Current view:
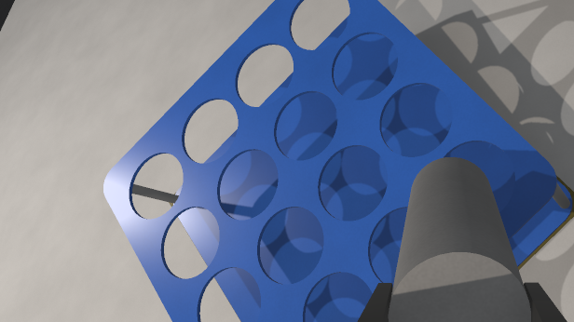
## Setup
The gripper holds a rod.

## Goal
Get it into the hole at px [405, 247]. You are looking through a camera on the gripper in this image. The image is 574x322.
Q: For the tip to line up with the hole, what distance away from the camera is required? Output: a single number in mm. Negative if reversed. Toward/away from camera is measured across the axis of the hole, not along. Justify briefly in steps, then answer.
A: Tip at (451, 196), hole at (405, 247)
Gap along the axis ≈ 8.6 mm
Pushed straight in, it lands at (458, 200)
Its miss has a component of 30.1 px closer to the camera
Scale that way ≈ 2.35 px/mm
Offset = 30.1 / 2.35 = 12.8 mm
Final answer: 12.8
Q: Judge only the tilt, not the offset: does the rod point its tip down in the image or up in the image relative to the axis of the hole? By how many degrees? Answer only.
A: up, 17°
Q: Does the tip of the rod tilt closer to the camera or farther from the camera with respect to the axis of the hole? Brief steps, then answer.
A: Tip at (451, 196)
50 mm back along its center line: (454, 243)
If it were straight, that would be at (399, 165)
The difference has a component of 70.2 px closer to the camera
At about 3.07 px/mm, that's 70.2 / 3.07 = 22.9 mm
Its tail end leans asin(22.9 / 50) = 27° that way, so its tip points farther from the camera
Final answer: farther
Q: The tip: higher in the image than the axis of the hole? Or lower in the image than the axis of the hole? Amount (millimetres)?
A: higher, 25.0 mm
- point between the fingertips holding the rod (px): (458, 301)
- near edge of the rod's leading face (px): (490, 206)
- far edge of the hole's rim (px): (371, 232)
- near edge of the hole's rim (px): (441, 264)
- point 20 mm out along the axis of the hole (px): (384, 242)
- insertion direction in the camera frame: [0.33, 0.28, 0.90]
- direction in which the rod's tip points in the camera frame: [0.00, -0.18, 0.98]
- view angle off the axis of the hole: 24°
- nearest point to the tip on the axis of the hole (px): (397, 245)
